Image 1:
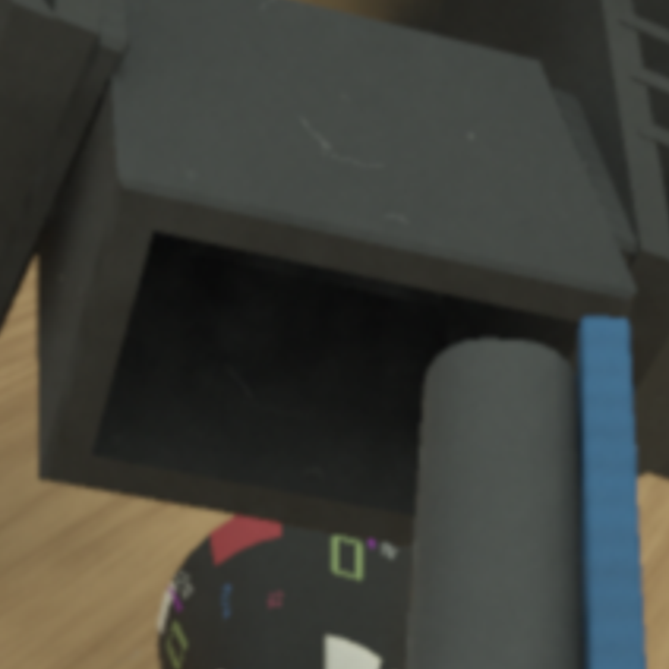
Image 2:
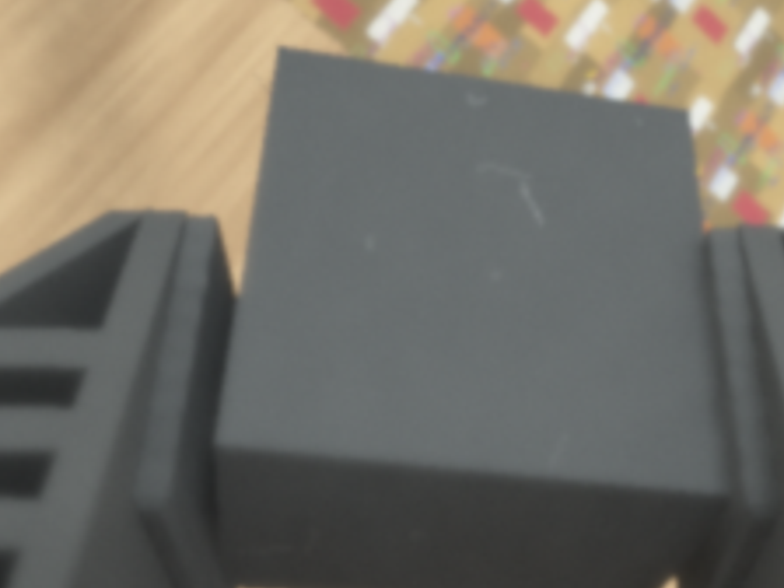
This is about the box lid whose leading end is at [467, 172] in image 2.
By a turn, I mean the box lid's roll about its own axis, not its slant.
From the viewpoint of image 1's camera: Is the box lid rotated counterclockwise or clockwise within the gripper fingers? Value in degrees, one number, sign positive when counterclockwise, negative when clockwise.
8.8
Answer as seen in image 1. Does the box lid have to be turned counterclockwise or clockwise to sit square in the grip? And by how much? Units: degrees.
8.8° clockwise
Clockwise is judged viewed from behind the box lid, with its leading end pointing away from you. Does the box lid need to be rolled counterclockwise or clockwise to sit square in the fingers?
counterclockwise
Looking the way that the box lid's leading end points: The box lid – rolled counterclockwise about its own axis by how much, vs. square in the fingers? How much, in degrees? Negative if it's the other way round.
-8.8
